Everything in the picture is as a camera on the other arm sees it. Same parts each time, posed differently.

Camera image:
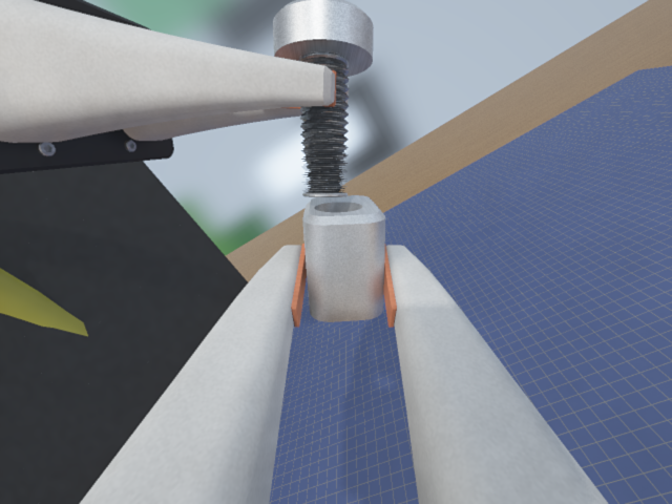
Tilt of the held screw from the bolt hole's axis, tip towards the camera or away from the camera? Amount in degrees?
7.9° towards

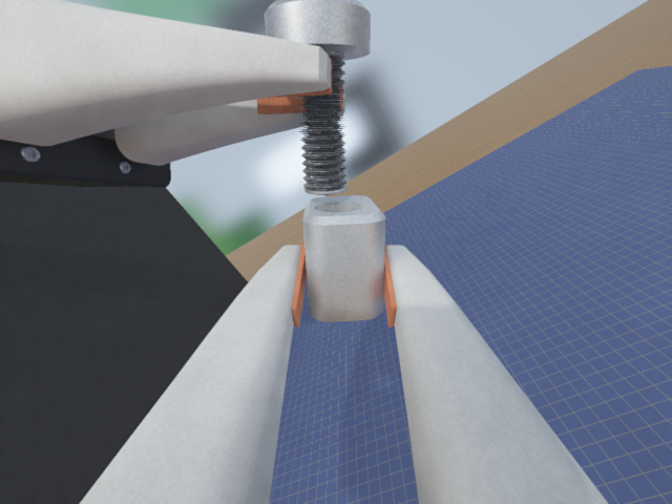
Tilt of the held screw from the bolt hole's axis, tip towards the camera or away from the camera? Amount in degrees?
4.4° away

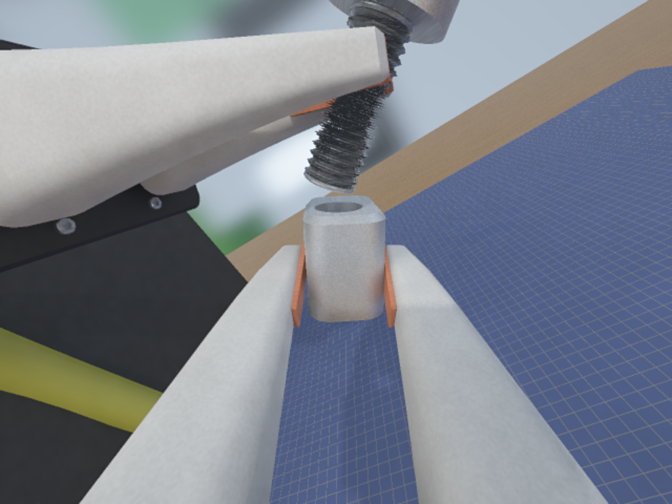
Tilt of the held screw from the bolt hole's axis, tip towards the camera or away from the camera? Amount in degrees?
5.8° away

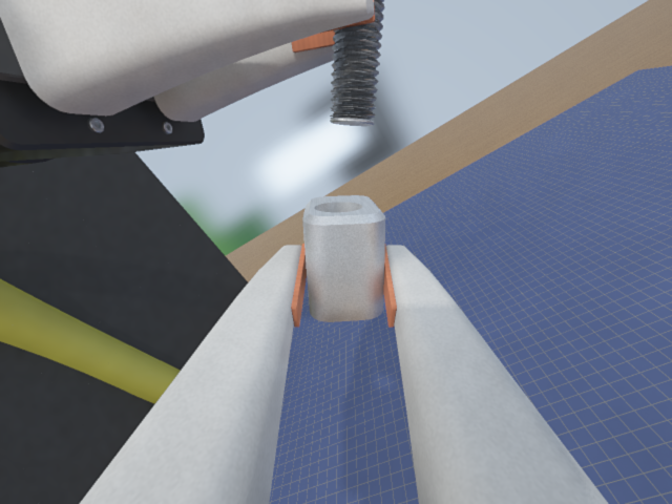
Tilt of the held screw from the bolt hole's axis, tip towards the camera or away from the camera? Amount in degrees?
2.1° towards

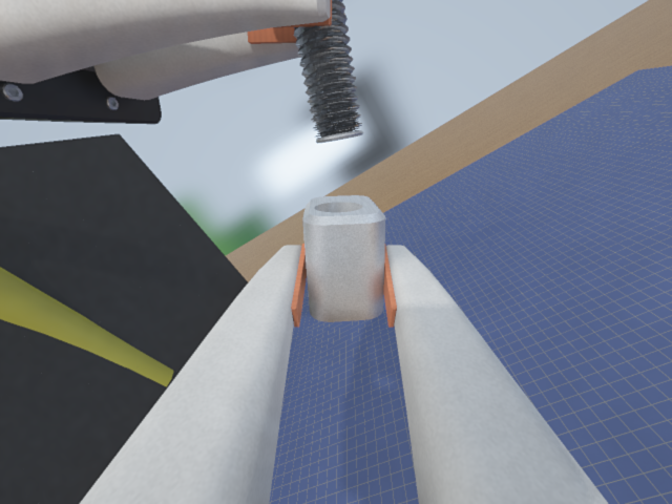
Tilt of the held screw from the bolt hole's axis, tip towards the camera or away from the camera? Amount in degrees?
2.3° towards

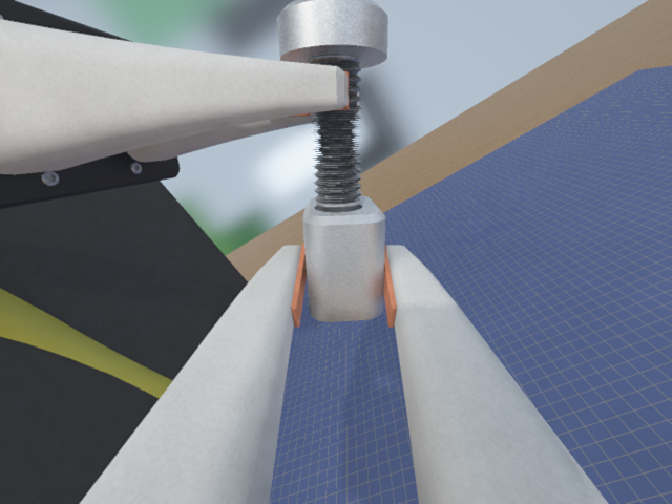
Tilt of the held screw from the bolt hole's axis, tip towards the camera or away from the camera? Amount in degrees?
0.0°

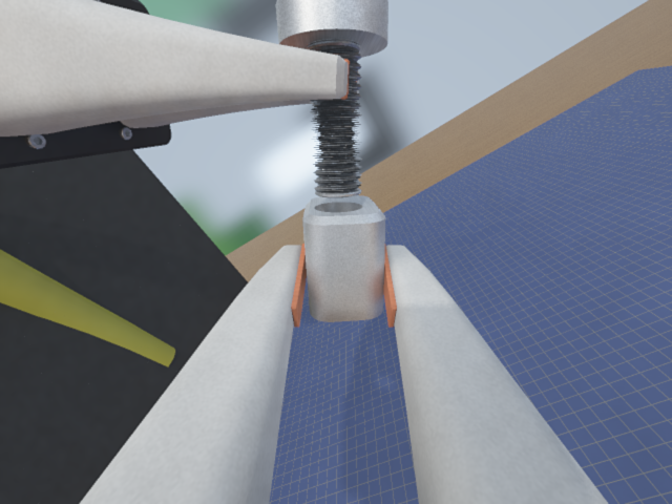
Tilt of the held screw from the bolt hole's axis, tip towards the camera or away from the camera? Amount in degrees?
0.0°

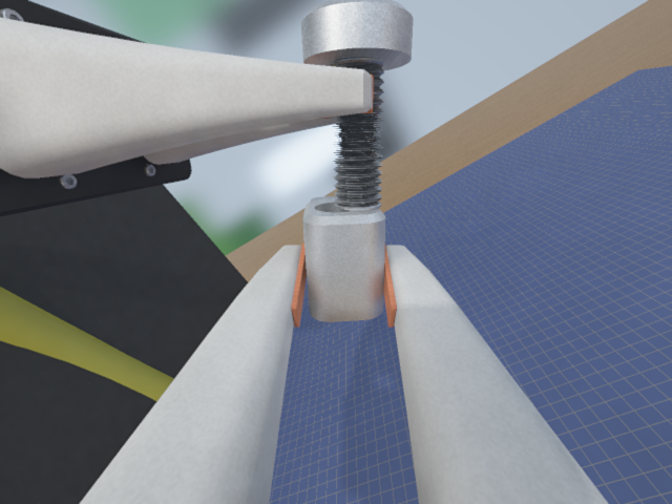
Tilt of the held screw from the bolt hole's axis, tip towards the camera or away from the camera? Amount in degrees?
0.0°
